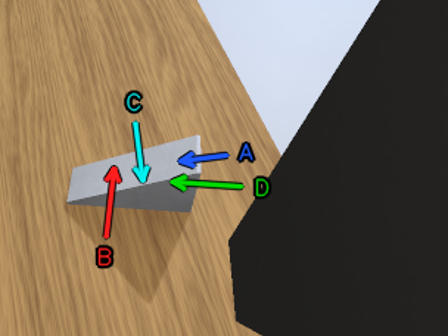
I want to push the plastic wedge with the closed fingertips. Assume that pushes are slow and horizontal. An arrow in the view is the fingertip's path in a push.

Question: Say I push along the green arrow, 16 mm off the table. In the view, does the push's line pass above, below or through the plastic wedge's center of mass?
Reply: Through it

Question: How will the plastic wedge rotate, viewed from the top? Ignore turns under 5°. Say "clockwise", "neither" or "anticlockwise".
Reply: neither
